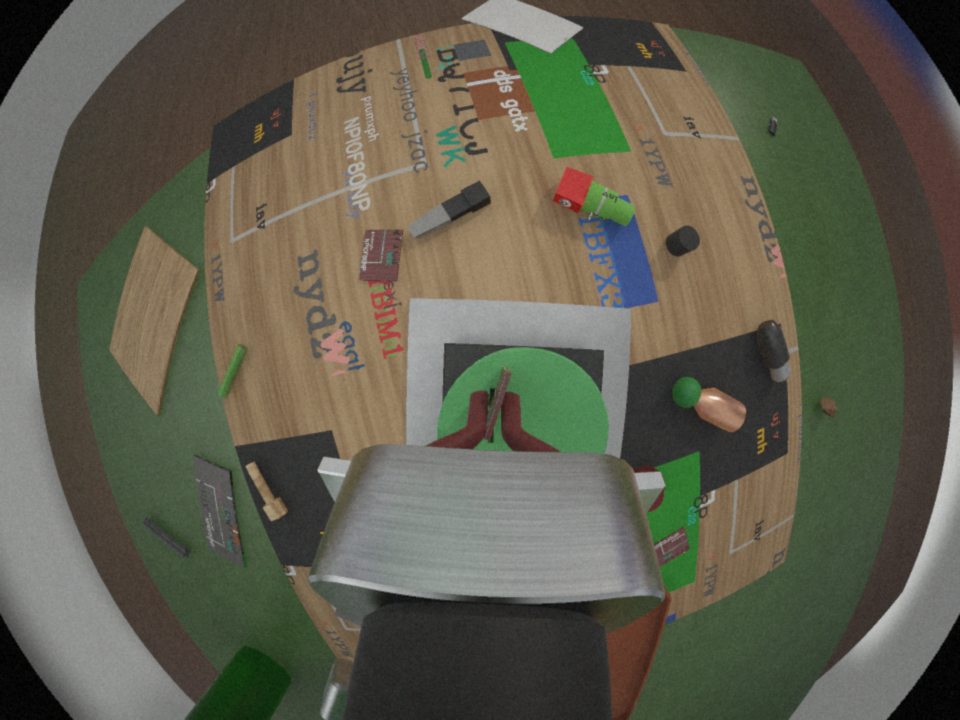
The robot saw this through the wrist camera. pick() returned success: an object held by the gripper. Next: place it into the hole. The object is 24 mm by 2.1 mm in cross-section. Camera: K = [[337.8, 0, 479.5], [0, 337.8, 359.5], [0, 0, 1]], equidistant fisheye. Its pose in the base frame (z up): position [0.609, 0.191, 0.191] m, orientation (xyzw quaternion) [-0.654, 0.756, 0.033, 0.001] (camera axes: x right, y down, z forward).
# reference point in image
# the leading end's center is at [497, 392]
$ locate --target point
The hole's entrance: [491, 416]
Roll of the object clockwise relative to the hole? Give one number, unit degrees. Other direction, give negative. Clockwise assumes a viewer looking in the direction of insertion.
+15

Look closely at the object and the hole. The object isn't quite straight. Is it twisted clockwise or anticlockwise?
clockwise

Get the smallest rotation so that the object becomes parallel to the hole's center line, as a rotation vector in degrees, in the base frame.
[0, 0, 0]

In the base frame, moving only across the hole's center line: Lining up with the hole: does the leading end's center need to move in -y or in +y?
+y

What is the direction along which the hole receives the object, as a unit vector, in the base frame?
[0.00, 0.00, -1.00]

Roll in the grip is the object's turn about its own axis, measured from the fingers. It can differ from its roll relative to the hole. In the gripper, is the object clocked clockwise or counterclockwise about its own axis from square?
clockwise

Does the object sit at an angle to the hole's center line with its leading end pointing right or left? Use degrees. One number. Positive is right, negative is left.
0

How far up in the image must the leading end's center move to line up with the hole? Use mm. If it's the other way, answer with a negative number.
-10.3

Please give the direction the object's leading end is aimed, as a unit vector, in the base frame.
[0.00, 0.00, -1.00]
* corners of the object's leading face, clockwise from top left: [503, 365], [507, 366], [491, 419], [486, 418]
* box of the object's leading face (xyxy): [486, 365, 507, 419]
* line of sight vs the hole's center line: 12°
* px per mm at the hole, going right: 2.3
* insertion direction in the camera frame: [0.04, -0.05, 1.00]

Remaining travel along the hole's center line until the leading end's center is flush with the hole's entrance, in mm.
Hard to tell from nearly end-on: roughly 0 to 3 mm. A side view would settle it.
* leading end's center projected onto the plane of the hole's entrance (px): [497, 392]
